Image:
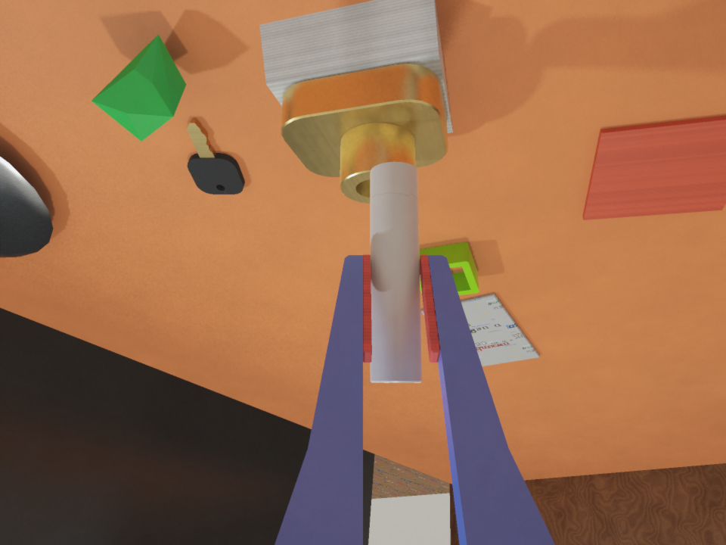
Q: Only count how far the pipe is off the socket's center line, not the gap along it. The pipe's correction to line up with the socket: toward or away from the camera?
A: Away
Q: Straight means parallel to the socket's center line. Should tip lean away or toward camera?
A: away
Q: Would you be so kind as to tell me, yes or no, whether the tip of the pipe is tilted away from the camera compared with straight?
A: No
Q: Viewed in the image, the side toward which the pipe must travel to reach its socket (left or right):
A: Left
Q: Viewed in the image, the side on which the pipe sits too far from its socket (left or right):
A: Right
